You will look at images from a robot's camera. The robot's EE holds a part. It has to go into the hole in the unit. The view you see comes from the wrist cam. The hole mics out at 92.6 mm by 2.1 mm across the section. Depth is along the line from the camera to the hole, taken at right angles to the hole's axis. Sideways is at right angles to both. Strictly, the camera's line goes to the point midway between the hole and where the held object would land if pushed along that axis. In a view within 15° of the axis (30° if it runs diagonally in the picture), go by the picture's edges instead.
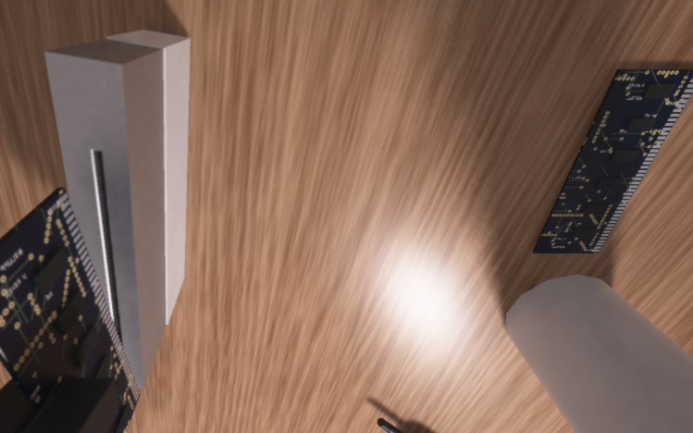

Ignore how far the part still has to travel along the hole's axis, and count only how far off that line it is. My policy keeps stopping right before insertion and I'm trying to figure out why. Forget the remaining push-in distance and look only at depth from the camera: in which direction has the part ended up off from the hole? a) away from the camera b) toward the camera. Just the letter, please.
a

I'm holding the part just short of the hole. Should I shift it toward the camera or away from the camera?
I should shift it toward the camera.

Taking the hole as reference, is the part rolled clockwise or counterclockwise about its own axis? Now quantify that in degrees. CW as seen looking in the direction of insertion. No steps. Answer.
counterclockwise, 8°

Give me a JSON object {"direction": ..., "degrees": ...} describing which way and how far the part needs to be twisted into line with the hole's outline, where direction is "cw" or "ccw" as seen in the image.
{"direction": "cw", "degrees": 8}

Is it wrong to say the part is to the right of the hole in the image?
No

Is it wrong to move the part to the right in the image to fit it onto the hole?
Yes

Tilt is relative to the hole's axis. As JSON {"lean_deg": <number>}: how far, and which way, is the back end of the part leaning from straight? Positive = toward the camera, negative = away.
{"lean_deg": -2}

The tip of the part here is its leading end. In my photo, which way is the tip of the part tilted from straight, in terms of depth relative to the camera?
Toward the camera
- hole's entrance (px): (112, 286)
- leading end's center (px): (108, 313)
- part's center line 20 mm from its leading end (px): (78, 369)
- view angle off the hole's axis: 48°
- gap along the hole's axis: 4.4 mm
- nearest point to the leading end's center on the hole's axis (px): (106, 296)
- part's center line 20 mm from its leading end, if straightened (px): (78, 367)
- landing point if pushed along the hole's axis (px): (113, 303)
